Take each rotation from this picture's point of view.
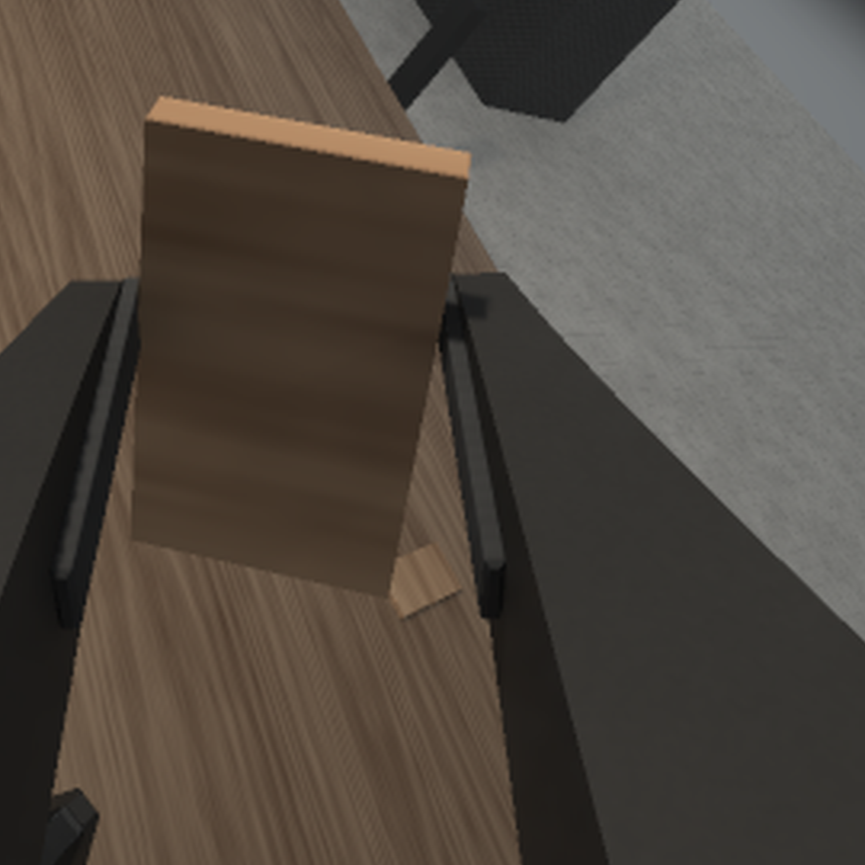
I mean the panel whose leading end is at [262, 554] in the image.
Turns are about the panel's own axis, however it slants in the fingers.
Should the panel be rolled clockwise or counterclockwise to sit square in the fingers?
counterclockwise
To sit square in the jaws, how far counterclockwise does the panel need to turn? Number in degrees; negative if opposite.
11
